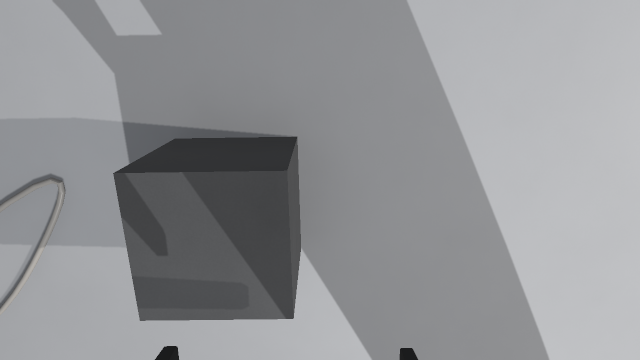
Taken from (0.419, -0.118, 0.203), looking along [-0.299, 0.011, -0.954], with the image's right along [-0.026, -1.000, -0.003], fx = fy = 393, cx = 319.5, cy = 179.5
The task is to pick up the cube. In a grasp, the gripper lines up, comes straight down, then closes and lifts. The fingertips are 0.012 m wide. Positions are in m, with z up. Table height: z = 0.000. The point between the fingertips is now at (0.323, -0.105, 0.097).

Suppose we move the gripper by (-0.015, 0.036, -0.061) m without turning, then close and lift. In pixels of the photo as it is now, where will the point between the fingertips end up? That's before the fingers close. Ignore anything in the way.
(227, 294)

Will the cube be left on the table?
Yes

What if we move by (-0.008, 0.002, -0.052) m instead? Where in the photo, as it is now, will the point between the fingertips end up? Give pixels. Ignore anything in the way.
(294, 291)

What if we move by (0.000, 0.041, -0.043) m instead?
(202, 288)

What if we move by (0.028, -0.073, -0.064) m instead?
(454, 204)

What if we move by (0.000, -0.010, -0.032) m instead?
(318, 300)
